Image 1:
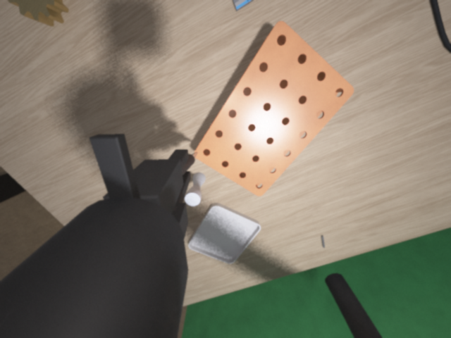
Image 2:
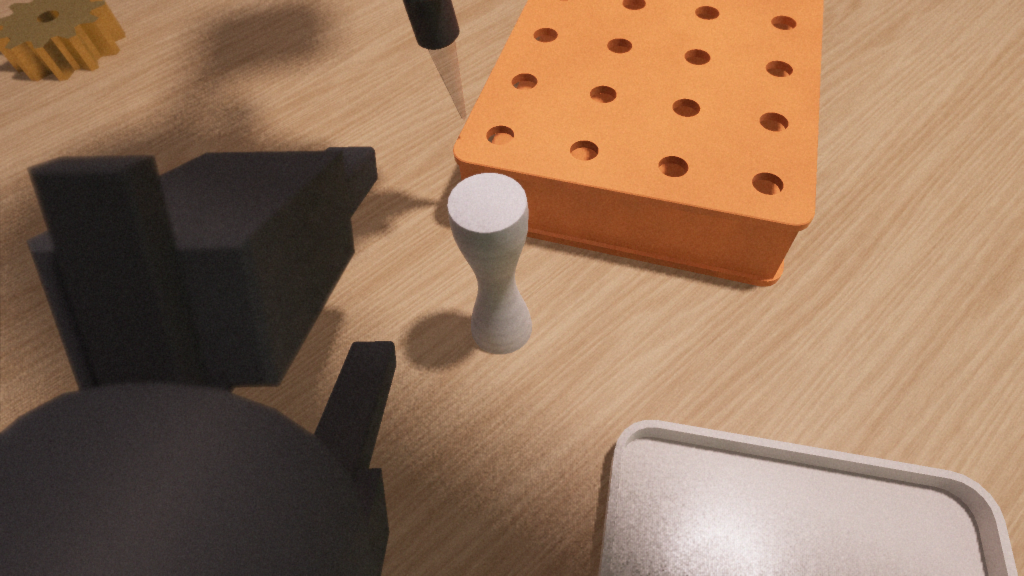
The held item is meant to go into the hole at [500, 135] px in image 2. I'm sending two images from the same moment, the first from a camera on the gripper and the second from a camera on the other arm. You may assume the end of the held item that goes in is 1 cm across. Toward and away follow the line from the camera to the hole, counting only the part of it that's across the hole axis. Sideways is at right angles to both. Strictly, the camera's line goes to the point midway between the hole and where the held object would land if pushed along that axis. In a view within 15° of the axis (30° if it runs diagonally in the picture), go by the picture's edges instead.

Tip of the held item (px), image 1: (197, 152)
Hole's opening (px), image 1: (206, 152)
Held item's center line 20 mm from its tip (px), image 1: (192, 156)
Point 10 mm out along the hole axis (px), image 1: (206, 154)
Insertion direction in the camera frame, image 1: [0.00, -0.39, 0.92]
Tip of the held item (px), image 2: (464, 117)
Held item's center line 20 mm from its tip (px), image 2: (449, 71)
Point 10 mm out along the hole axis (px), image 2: (498, 114)
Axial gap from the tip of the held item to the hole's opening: 9.5 mm
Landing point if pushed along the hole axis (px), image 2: (466, 137)
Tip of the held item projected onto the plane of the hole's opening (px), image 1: (198, 150)

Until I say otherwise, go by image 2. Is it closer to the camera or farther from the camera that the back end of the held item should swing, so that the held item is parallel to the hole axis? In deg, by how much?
1 degree closer

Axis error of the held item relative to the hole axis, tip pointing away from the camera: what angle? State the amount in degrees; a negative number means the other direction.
-1

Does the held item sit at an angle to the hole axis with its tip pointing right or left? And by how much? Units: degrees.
8 degrees right

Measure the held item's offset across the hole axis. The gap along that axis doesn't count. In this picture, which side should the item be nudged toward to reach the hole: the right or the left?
It should be nudged toward the right.

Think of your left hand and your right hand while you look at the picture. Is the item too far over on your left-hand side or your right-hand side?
It's too far over on the left-hand side.
